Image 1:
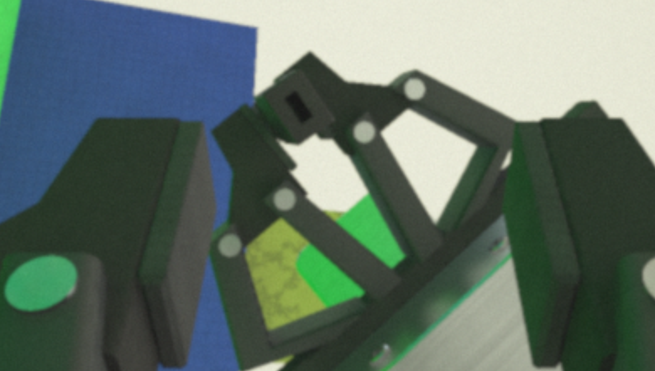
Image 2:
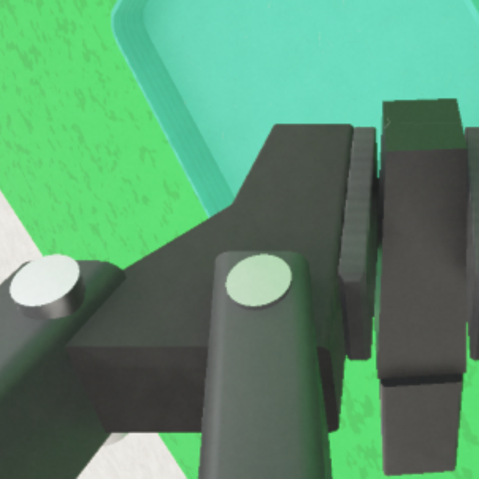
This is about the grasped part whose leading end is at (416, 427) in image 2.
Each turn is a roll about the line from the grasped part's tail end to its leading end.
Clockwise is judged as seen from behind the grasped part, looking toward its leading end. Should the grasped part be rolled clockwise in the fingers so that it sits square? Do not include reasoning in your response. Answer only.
yes
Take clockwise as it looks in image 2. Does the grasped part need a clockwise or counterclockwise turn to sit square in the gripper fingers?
clockwise
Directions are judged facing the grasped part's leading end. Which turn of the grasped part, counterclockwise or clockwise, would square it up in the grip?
counterclockwise
